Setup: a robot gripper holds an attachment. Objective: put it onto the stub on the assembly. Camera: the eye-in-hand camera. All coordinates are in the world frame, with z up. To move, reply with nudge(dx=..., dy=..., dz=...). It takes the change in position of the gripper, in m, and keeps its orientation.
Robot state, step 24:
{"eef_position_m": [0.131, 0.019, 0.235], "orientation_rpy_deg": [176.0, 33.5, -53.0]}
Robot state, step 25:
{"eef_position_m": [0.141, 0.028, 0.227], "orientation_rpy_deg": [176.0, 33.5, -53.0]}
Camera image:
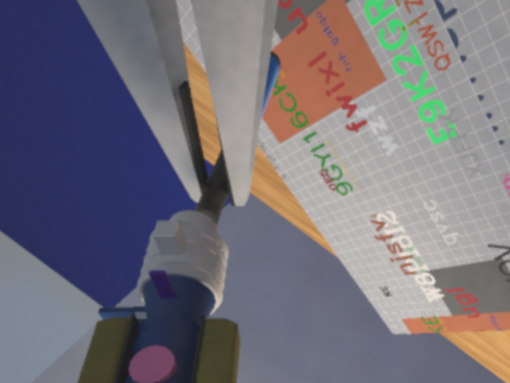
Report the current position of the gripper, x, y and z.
[0.141, 0.028, 0.227]
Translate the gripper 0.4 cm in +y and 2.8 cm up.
nudge(dx=0.000, dy=0.004, dz=0.028)
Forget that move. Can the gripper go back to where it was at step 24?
nudge(dx=-0.010, dy=-0.009, dz=0.008)
